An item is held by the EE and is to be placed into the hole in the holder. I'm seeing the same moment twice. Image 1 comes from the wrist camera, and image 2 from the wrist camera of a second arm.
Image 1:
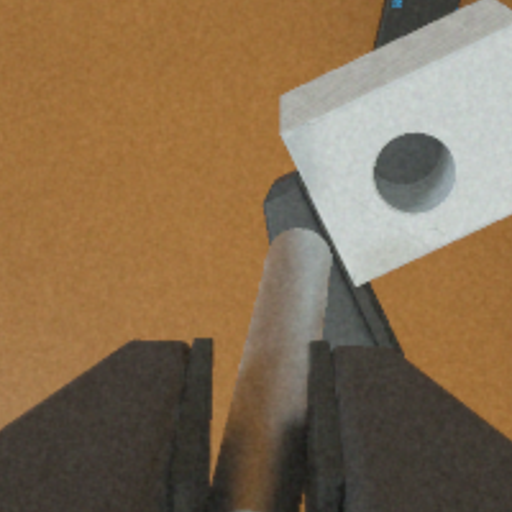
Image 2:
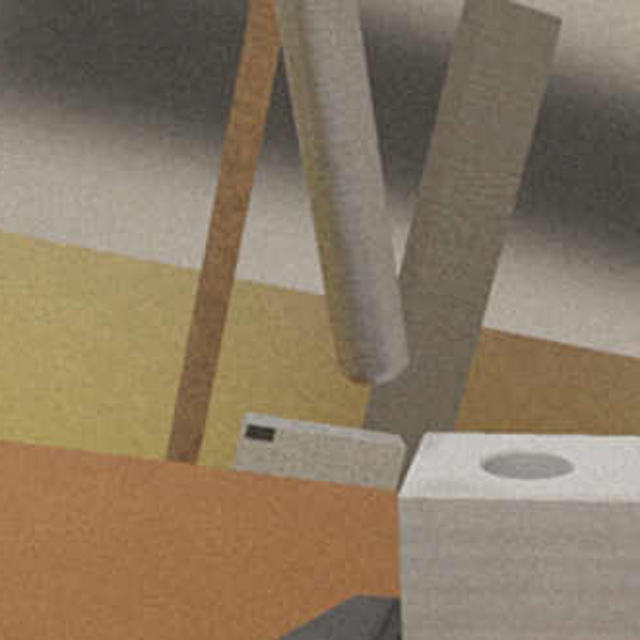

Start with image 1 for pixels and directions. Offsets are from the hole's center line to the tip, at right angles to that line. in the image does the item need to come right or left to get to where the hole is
right

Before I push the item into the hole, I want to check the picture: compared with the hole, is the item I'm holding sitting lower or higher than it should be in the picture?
lower

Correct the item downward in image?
No

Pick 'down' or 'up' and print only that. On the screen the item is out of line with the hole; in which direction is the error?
down

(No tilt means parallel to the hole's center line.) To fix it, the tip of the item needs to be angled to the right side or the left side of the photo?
It needs to be angled to the left side.

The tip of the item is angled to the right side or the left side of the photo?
It is angled to the right side.

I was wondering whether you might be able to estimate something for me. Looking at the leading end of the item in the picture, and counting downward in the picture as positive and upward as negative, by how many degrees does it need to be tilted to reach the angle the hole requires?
+5°

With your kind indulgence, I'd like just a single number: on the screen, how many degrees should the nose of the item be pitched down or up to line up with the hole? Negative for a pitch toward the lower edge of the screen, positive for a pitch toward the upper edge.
-5°
